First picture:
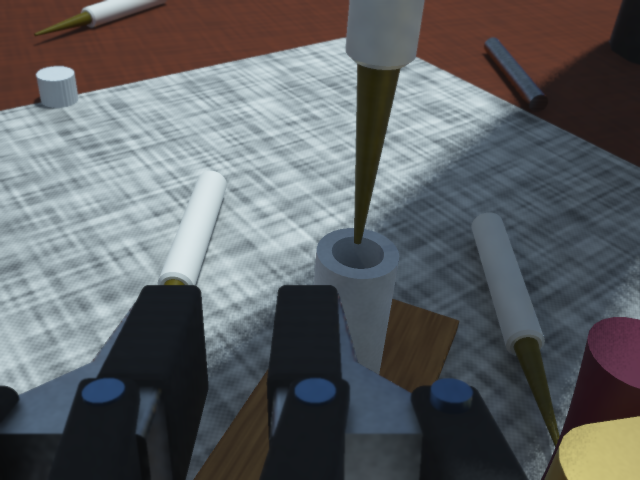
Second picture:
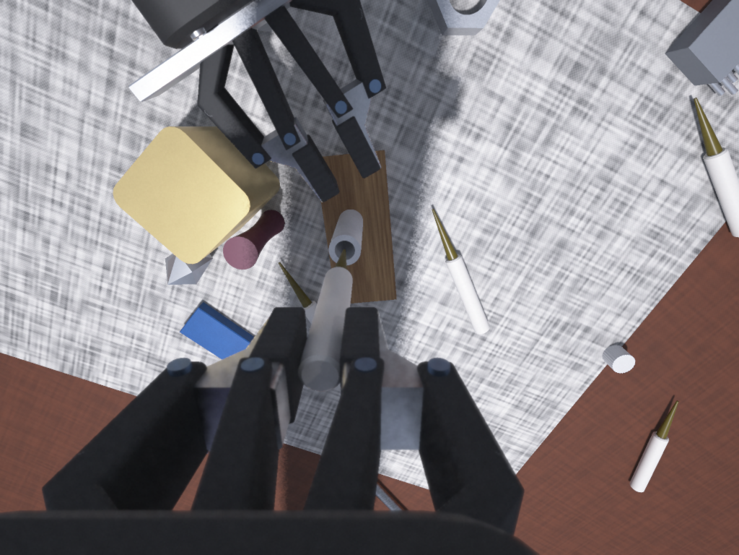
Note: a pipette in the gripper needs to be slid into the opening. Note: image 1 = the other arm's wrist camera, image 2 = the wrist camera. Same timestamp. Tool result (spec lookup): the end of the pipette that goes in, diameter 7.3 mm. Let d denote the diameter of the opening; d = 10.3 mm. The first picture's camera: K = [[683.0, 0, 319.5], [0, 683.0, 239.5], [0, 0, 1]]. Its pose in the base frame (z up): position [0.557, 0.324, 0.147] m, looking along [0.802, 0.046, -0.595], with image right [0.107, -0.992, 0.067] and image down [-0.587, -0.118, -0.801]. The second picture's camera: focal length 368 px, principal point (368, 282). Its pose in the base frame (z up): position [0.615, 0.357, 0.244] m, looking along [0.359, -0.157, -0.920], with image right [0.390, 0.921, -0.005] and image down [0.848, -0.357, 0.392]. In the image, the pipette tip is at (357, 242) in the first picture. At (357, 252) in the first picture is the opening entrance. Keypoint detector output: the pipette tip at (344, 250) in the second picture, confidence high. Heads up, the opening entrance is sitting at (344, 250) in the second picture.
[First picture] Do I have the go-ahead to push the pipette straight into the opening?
Yes. It's lined up and straight, so push it straight in.
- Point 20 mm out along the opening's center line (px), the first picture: (369, 163)
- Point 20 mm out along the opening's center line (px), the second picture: (341, 264)
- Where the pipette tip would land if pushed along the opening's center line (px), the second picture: (344, 248)
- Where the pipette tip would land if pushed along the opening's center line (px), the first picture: (355, 254)

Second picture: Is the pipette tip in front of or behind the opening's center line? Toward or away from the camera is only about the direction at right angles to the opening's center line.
In front

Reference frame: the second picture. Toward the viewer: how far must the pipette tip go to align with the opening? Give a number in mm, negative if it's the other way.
-0.9

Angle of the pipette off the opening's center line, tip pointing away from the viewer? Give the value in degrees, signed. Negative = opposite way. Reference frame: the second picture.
0
